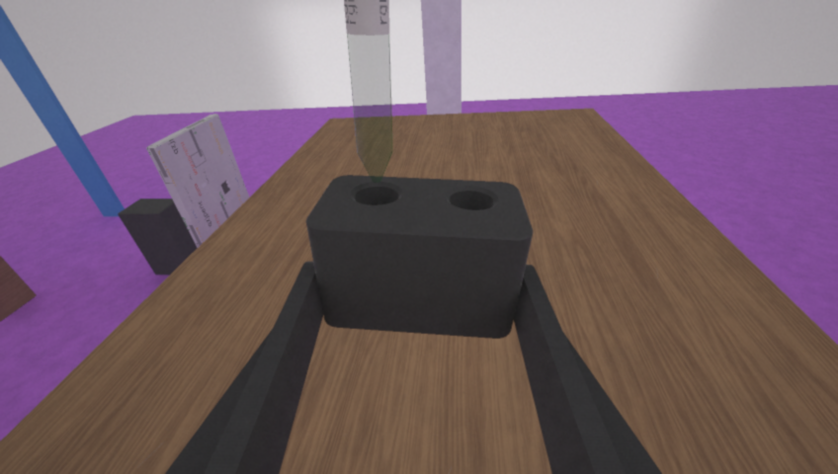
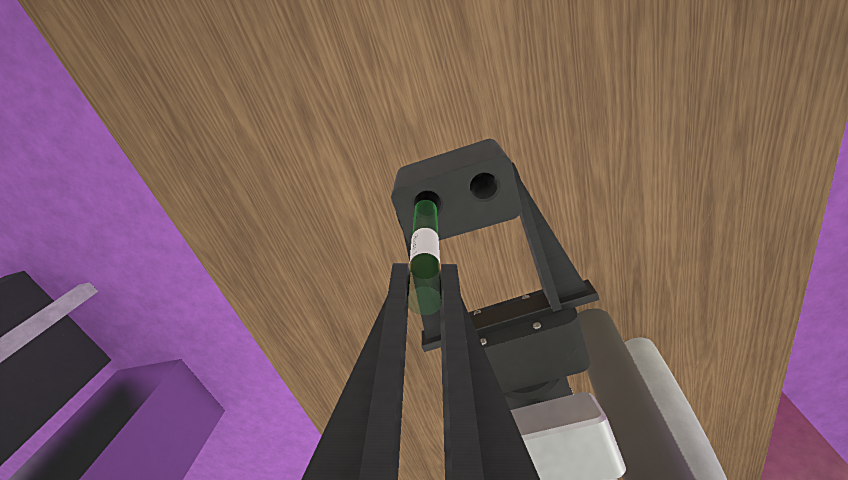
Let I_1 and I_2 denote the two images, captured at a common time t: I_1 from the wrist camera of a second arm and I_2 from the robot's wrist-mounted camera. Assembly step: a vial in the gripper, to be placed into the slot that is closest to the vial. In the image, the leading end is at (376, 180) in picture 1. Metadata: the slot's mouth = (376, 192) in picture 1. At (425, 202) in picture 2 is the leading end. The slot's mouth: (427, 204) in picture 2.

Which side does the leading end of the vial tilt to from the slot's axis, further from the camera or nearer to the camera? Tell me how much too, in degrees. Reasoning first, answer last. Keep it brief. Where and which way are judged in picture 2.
If it were straight, the vial would be seen about 22° from end-on
It's seen about 22° from end-on
Its rear end leans 22 - 22 = 0°
Final answer: 0 deg
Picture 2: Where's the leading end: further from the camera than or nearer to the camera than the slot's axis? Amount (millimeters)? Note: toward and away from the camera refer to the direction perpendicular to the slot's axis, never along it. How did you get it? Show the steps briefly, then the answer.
Picture 2: leading end at (425, 202), slot at (427, 204)
Picture 1: leading end at (376, 180), slot at (376, 192)
Let g be the gap along the axis, d the offset away from picture 2's camera, and s the offset to the right in picture 2
s ≈ -0.8 mm
In picture 2 it looks -0.6 mm out along the axis: 0.37 g + 0.93 d + 0.01 s = -0.6
In picture 1 it looks 3.4 mm out along the axis: 0.89 g - 0.39 d - 0.23 s = 3.4
Solving: g = 2.8 mm, d = -1.8 mm
Final answer: nearer, 1.8 mm
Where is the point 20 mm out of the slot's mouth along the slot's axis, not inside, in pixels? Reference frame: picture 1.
(372, 122)
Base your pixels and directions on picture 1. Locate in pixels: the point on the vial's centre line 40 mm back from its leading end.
(367, 16)
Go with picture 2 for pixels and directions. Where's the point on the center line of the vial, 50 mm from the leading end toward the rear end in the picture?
(424, 258)
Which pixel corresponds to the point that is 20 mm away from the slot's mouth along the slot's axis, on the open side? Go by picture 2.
(427, 222)
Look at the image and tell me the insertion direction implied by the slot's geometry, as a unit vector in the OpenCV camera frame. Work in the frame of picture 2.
[0.01, -0.46, 0.89]
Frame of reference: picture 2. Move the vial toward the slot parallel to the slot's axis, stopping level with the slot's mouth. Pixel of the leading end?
(425, 200)
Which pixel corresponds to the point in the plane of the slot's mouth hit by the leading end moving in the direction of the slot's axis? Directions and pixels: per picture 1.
(377, 189)
